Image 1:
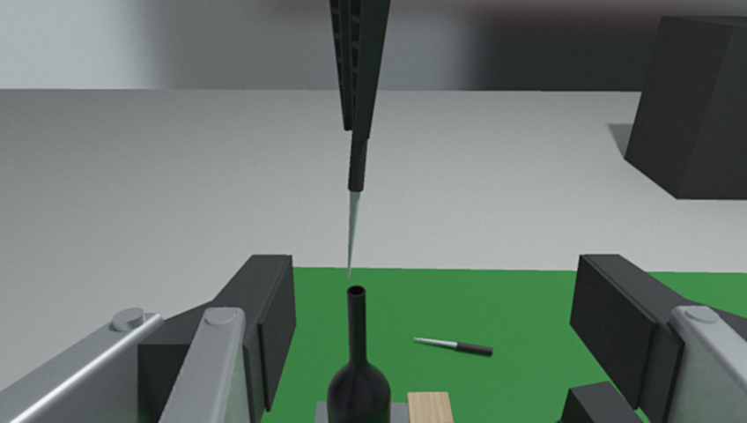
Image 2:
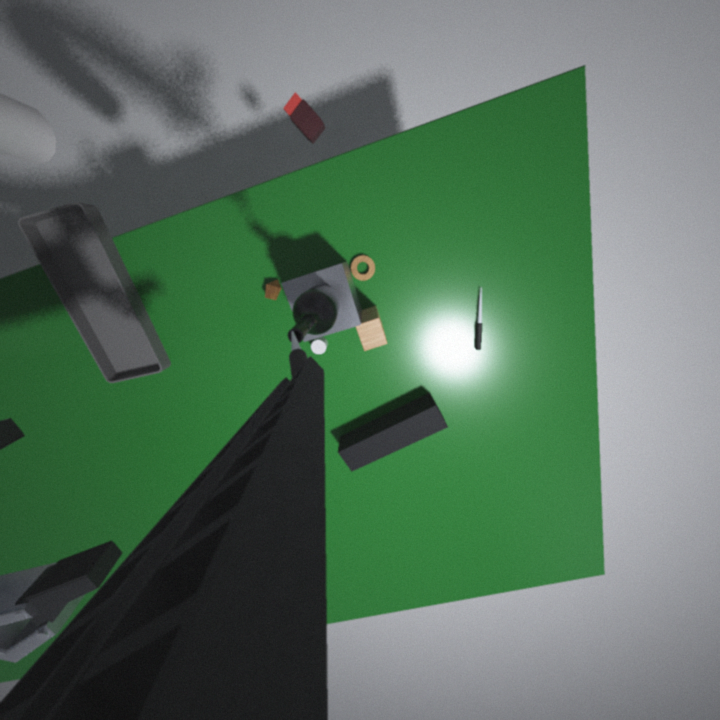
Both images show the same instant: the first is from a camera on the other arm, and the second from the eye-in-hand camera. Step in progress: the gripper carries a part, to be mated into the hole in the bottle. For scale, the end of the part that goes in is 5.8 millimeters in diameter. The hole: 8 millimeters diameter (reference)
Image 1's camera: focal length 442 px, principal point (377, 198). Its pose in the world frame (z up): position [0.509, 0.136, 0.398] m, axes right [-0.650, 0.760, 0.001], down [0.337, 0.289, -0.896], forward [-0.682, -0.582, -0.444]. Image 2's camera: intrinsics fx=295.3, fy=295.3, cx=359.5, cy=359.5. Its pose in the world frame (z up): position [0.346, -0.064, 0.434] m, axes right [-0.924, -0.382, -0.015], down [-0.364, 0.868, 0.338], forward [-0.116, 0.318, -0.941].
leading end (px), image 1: (348, 279)
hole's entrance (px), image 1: (356, 290)
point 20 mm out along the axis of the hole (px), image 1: (355, 260)
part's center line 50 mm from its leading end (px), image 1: (355, 188)
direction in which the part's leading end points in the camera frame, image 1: [-0.09, 0.98, 0.19]
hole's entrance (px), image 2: (295, 336)
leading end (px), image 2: (292, 331)
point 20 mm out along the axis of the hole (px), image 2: (288, 344)
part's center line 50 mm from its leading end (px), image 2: (298, 357)
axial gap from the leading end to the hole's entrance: 7 mm
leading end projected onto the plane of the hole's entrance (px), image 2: (294, 329)
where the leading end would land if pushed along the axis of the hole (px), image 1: (348, 289)

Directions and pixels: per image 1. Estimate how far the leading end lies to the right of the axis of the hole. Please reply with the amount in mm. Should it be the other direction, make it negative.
-4

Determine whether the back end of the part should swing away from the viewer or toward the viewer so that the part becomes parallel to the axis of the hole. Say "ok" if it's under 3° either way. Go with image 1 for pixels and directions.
toward

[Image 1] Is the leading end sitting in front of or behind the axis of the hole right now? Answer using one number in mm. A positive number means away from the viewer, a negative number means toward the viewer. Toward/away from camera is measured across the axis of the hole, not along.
2

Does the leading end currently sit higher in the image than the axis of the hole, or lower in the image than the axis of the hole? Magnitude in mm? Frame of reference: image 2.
higher, 5 mm

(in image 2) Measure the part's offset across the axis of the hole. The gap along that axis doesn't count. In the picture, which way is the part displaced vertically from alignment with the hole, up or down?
Up
